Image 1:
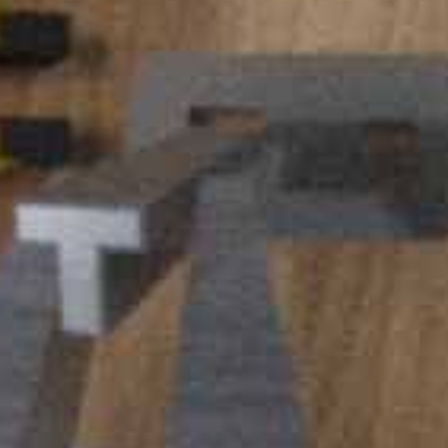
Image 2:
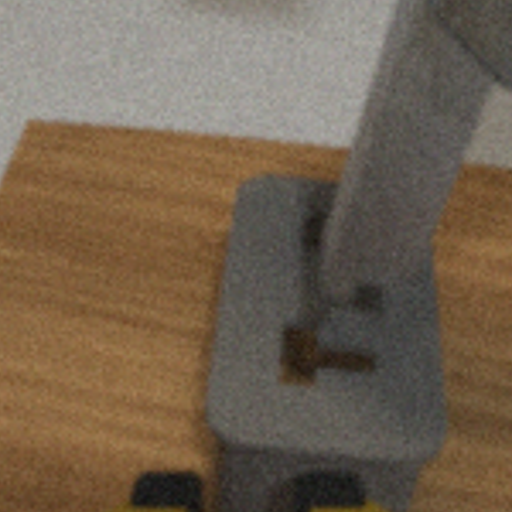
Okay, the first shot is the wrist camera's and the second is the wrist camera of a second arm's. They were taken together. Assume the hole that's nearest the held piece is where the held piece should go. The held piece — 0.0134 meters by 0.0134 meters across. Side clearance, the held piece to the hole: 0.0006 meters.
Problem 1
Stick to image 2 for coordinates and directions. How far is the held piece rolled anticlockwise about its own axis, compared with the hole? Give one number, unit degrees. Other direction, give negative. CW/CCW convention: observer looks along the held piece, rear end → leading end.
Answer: 0.0

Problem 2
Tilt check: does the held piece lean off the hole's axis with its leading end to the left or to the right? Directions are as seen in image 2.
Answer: left

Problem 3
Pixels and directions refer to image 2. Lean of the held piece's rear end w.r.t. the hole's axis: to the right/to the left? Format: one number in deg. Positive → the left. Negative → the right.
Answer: -7.3

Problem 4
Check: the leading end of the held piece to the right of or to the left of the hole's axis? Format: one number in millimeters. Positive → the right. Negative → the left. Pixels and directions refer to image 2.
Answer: 3

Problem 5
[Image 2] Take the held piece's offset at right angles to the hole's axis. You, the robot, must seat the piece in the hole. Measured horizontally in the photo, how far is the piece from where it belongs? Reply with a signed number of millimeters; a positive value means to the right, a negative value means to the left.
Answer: +3 mm

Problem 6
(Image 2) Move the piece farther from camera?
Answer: No

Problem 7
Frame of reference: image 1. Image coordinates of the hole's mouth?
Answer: (224, 145)

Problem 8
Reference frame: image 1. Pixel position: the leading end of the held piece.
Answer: (224, 165)

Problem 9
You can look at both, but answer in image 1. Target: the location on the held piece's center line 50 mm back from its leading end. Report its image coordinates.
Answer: (148, 221)

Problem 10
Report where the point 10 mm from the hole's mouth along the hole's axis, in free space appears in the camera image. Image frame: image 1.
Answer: (216, 144)

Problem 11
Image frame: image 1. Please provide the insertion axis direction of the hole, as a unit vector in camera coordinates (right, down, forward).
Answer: [0.06, 0.13, 0.99]

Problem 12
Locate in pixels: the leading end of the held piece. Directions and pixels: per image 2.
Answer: (365, 275)

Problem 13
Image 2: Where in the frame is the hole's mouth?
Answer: (328, 355)

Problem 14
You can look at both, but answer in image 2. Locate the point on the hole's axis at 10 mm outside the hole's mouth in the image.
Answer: (336, 307)

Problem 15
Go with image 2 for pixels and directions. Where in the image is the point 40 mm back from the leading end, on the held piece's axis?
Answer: (447, 46)

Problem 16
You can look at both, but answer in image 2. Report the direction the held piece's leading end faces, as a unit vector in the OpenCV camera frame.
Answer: [-0.19, 0.65, 0.73]

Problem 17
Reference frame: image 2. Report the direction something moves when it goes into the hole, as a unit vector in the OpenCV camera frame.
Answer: [-0.07, 0.70, 0.71]

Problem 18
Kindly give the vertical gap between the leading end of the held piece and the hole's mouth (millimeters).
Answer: 15 mm

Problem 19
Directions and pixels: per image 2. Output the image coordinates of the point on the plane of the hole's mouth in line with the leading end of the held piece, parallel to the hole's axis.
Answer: (351, 347)

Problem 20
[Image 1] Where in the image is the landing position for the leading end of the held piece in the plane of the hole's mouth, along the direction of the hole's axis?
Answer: (236, 164)

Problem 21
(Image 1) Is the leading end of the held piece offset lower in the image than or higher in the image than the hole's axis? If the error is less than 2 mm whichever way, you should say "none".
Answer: lower

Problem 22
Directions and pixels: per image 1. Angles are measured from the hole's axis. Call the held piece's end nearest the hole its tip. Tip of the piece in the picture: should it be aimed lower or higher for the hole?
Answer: lower

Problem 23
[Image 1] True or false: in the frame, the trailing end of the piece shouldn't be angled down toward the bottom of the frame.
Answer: True
